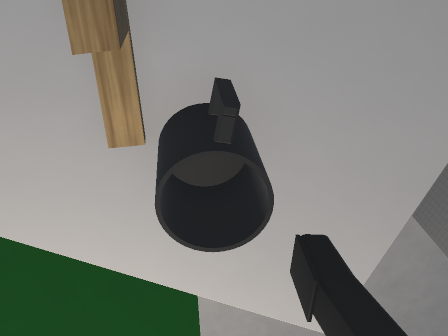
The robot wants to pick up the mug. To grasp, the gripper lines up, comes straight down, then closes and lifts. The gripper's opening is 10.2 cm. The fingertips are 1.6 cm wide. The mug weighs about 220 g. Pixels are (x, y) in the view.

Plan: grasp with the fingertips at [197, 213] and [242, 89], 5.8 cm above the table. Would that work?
No.
